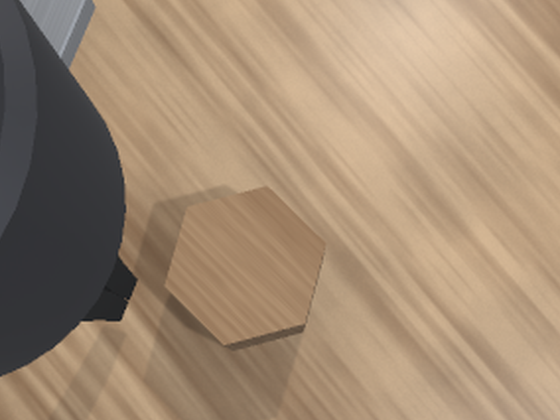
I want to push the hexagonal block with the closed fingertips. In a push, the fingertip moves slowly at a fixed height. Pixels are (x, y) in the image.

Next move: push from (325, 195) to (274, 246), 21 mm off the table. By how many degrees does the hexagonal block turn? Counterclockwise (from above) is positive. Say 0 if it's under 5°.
0
